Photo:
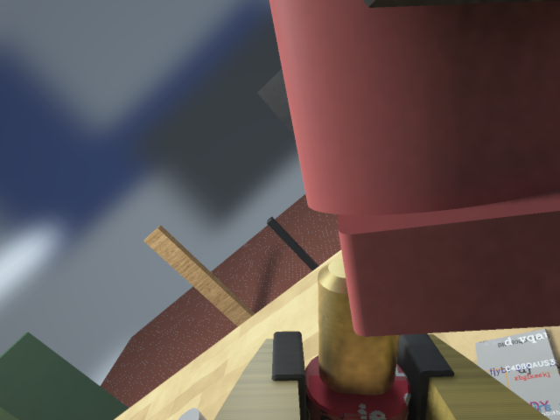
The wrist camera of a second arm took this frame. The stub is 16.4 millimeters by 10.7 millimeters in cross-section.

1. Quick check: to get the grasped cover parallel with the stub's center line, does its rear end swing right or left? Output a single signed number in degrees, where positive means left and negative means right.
-8
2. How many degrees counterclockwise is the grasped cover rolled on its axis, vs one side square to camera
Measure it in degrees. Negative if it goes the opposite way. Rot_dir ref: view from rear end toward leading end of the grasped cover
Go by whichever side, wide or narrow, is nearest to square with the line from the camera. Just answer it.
14
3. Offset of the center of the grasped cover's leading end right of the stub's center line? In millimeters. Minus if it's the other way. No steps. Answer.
13
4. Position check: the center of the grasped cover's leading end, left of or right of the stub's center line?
right
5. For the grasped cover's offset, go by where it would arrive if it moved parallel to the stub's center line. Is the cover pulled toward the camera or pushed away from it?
pulled
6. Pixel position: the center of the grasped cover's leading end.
(438, 282)
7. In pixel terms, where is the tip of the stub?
(361, 268)
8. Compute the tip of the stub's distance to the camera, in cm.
6.8 cm
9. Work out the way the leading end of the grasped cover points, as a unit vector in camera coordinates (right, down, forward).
[0.20, 0.90, 0.39]
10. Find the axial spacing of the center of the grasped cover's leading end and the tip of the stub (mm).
4
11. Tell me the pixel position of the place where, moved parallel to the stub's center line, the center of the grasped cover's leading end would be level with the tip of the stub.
(435, 303)
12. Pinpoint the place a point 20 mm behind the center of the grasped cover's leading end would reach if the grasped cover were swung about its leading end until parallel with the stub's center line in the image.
(459, 156)
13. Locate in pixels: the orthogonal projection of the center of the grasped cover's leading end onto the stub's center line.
(362, 249)
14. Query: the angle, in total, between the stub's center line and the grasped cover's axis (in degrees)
9
